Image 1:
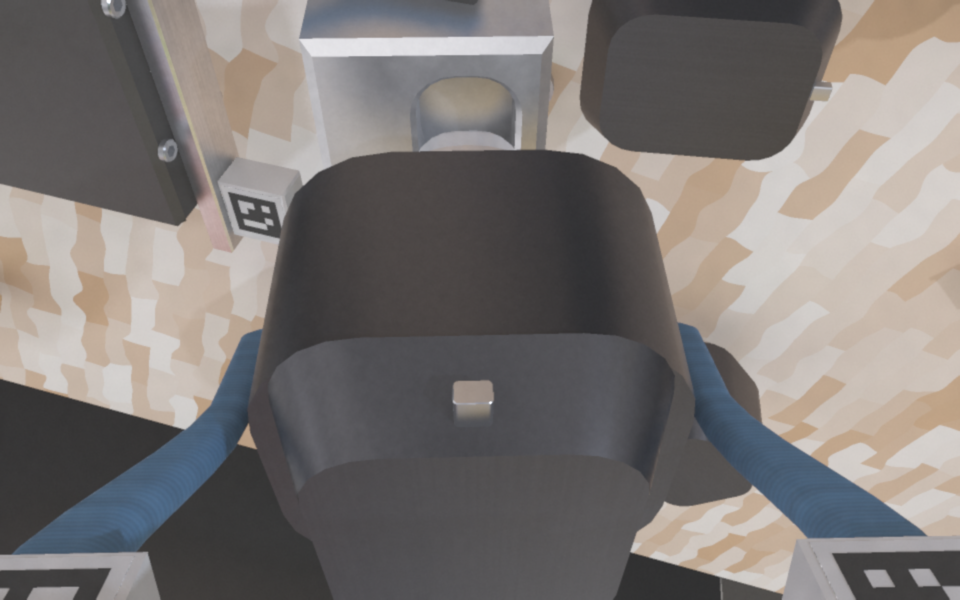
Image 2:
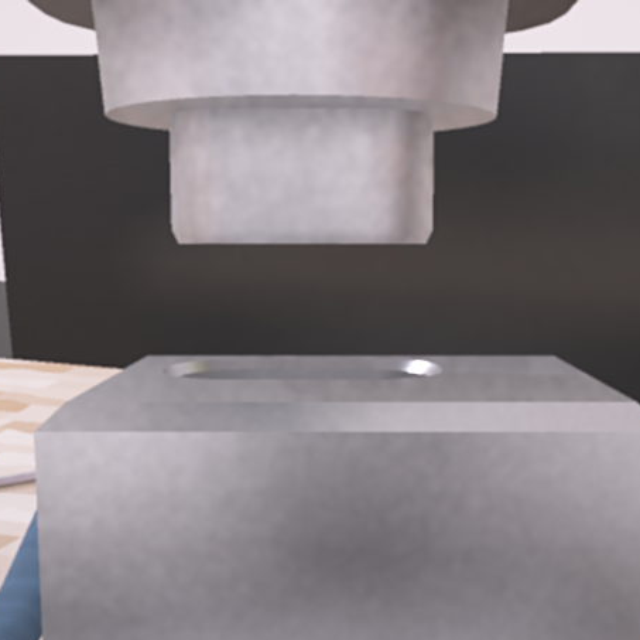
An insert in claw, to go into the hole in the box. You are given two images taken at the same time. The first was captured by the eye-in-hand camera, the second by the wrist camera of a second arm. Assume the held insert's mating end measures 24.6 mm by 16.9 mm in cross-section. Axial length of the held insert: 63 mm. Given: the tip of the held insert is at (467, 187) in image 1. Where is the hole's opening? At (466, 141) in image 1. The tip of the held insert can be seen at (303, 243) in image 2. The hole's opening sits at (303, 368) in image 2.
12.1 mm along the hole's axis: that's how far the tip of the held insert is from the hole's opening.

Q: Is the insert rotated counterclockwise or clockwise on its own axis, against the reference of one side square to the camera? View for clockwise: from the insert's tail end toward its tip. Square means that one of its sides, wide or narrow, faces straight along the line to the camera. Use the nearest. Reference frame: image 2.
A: clockwise
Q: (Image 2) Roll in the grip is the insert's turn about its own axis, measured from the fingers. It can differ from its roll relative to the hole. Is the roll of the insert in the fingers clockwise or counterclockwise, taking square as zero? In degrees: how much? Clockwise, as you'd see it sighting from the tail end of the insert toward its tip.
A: 0 deg
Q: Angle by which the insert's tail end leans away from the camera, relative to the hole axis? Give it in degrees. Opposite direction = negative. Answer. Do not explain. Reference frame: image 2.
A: 0
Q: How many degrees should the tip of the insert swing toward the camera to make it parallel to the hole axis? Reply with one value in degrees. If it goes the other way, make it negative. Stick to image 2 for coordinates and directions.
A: 0
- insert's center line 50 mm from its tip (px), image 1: (473, 452)
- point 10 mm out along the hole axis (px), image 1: (467, 179)
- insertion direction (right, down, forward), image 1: [-0.03, -0.76, 0.65]
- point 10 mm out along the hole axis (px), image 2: (302, 264)
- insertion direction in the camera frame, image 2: [0.00, 0.99, 0.15]
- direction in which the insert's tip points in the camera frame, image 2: [0.00, 0.99, 0.15]
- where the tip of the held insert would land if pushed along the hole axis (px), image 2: (303, 368)
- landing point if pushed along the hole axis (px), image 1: (466, 141)
